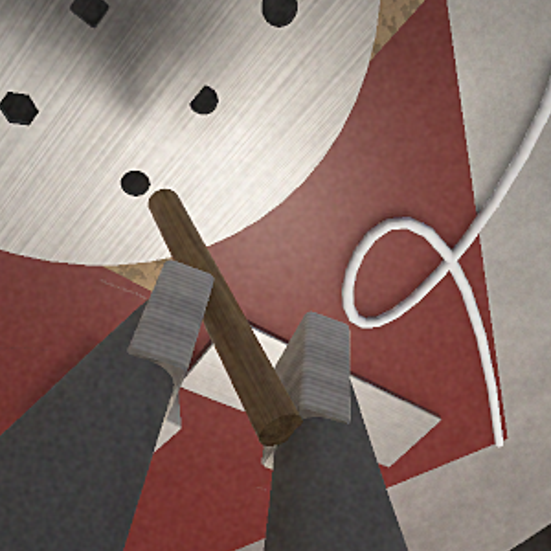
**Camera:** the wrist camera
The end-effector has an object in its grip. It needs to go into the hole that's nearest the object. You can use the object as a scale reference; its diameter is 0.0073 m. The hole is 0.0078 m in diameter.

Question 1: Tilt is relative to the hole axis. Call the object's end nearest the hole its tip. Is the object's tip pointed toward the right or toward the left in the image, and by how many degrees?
Toward the left, 9°
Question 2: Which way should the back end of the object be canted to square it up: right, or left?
It should be canted left.
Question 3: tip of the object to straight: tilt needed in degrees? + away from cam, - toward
+4°
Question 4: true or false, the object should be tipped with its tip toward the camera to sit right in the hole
false
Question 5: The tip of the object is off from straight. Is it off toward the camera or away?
toward
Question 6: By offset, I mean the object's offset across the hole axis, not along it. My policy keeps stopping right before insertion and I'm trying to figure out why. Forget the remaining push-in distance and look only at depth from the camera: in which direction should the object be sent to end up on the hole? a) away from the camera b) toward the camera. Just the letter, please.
a
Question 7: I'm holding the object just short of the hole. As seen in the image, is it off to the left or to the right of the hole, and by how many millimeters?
To the right, 6.1 mm
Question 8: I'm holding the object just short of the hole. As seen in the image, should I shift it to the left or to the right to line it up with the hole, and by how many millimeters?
To the left, 6.1 mm
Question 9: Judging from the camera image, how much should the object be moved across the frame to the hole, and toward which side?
6.1 mm toward the left
